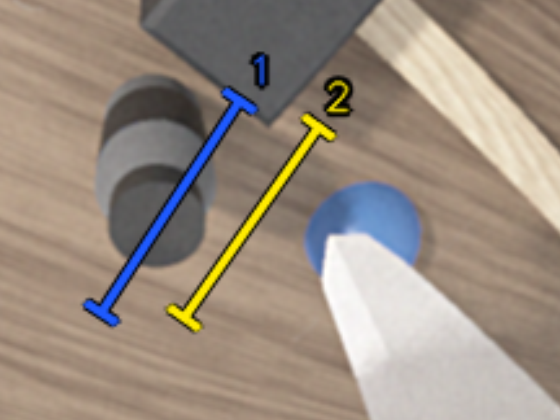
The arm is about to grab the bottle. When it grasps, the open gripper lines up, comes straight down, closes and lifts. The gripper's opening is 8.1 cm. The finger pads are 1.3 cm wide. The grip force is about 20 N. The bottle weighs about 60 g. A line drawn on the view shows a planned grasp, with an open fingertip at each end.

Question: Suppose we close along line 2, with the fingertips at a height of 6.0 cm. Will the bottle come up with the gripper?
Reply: No.
